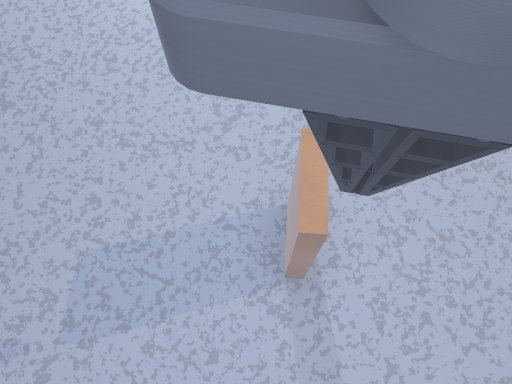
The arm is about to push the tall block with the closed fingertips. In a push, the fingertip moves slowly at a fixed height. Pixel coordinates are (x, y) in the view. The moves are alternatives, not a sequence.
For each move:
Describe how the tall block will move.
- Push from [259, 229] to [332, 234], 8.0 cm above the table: It starts to tip over.
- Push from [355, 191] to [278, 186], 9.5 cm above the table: It starts to tip over.
